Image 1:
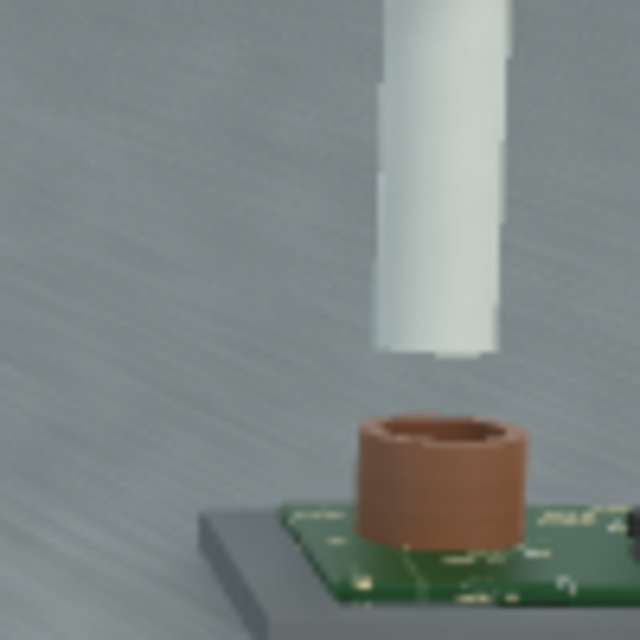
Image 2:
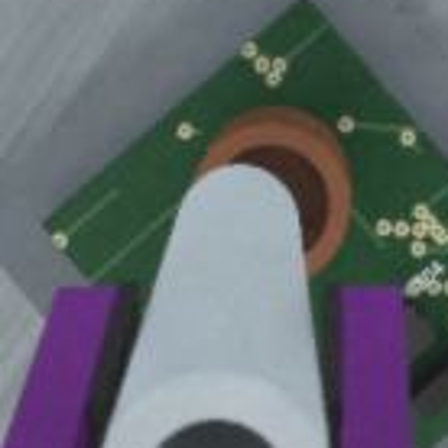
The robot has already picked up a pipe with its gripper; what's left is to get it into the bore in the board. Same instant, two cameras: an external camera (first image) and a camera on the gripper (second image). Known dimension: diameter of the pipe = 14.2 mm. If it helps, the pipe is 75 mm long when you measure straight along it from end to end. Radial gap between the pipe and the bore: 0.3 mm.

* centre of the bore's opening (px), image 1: (443, 429)
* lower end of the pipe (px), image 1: (434, 348)
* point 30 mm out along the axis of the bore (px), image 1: (456, 173)
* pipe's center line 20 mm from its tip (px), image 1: (440, 175)
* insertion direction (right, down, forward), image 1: [-0.04, 0.98, 0.19]
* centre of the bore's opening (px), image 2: (269, 205)
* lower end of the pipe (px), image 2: (237, 227)
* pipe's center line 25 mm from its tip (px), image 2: (232, 282)
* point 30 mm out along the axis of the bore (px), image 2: (251, 281)
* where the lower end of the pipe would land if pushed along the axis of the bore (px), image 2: (244, 206)
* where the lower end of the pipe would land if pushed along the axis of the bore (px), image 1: (430, 432)

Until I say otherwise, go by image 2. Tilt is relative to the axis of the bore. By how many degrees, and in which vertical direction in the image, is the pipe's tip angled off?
3° down

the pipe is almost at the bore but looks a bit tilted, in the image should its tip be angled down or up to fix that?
its tip should be angled up.

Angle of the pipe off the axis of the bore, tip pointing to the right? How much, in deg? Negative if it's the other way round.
-4

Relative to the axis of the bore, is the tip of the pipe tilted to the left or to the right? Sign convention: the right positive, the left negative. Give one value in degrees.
-4
